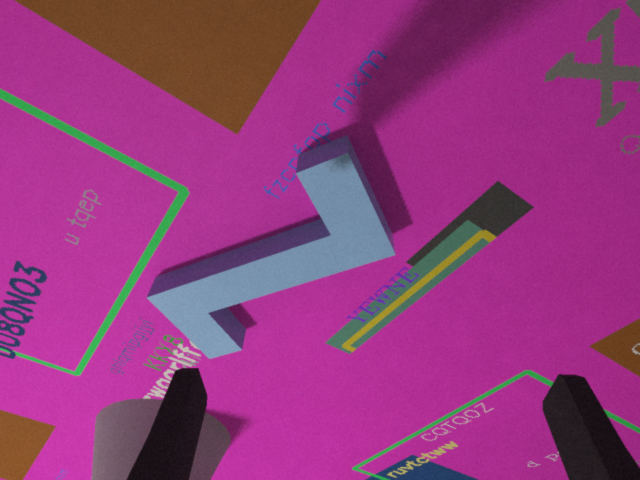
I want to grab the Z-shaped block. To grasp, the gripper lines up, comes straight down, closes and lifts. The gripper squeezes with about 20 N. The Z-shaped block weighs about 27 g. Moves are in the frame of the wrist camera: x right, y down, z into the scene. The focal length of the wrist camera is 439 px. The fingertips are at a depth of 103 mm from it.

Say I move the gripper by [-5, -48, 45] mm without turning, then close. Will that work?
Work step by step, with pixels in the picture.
Open fingertips: [223, 199] and [463, 200]
Their height above the table: 5 mm
Way in: clear.
The fingers overlap it by 6 mm from their tips.
Width at the pads: 24 mm
Once gripped, the pads press on it head-on.
Weight: about 27 g
Center of mass: [266, 266], 43 mm horizontally from the middle of where it's gripped
The pads can hold that.
Answer: Yes

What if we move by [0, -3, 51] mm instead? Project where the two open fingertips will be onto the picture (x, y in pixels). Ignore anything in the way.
[241, 327] and [473, 331]

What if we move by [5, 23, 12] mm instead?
[235, 455] and [546, 462]
